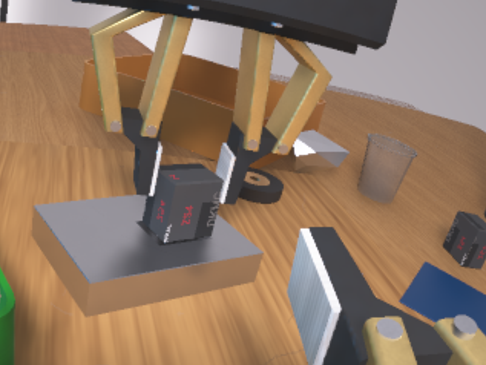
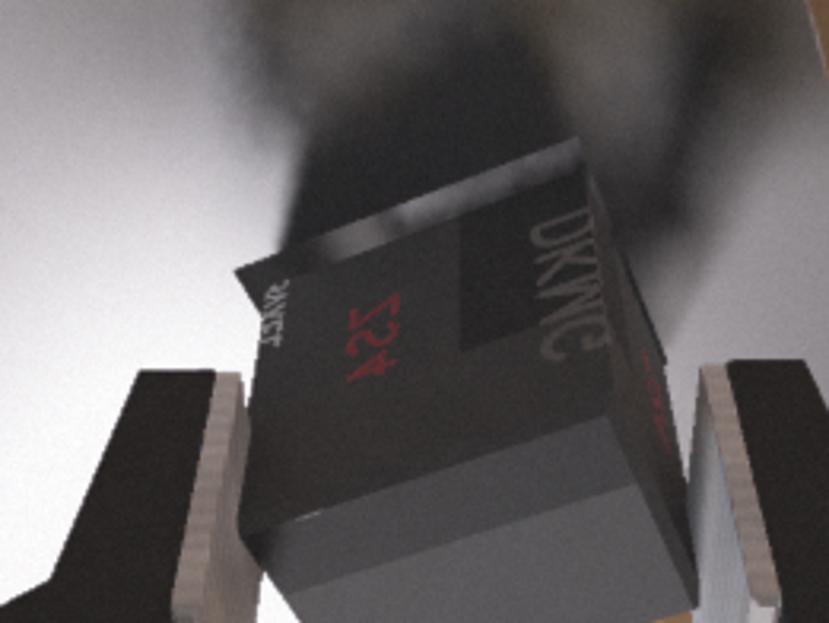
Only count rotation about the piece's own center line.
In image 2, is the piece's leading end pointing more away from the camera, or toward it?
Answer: Away
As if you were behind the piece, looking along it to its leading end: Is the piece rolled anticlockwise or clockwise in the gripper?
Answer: Anticlockwise
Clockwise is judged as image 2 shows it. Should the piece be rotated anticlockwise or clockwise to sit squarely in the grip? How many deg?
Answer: Clockwise, 22 deg
